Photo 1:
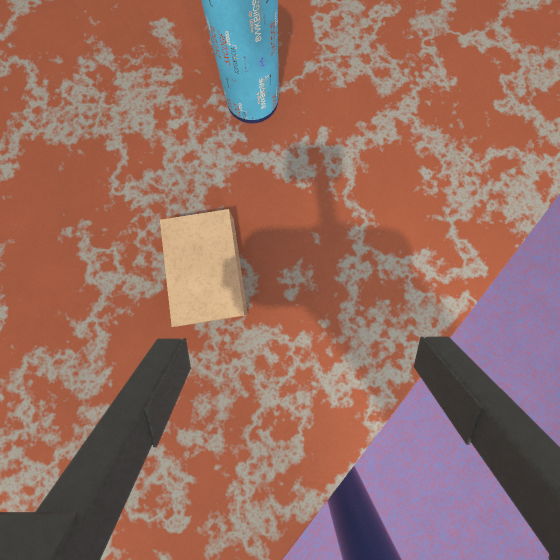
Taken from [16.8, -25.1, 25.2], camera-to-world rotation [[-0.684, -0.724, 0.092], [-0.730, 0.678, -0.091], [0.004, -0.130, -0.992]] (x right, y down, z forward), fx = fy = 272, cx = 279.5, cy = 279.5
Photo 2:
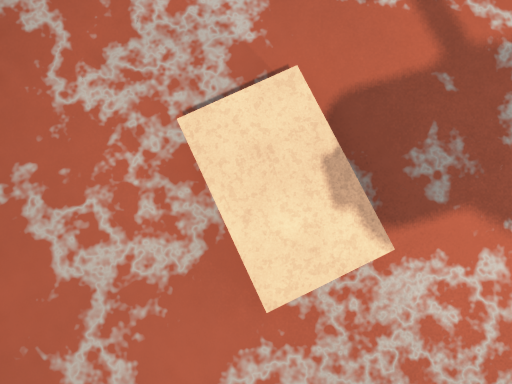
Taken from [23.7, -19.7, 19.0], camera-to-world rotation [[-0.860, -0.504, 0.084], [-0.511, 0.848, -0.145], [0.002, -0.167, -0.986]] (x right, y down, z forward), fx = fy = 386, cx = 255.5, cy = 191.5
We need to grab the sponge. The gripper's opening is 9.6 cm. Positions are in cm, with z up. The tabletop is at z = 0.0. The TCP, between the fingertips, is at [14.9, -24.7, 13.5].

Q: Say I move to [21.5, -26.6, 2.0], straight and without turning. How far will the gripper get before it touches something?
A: About 12.3 cm

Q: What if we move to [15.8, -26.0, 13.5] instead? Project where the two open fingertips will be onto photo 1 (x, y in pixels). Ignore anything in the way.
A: [198, 318] and [422, 317]

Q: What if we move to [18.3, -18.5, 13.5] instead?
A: [20, 398] and [254, 396]
